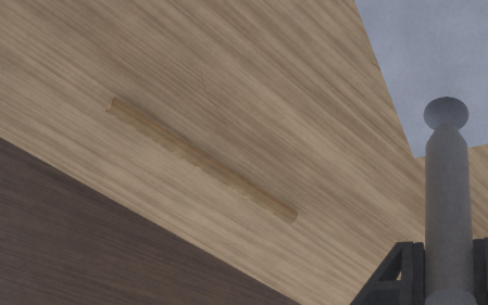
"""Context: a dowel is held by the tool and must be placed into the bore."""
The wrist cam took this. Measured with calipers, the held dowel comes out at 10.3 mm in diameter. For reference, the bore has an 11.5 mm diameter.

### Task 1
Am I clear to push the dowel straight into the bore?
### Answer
Yes. It's lined up and straight, so guide it straight in.
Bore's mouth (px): (446, 115)
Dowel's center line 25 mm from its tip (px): (448, 207)
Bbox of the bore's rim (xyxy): [423, 96, 468, 132]
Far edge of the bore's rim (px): (446, 132)
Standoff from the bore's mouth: 6.6 mm
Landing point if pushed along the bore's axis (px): (445, 114)
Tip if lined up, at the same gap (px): (446, 132)
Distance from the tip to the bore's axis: 0.4 mm
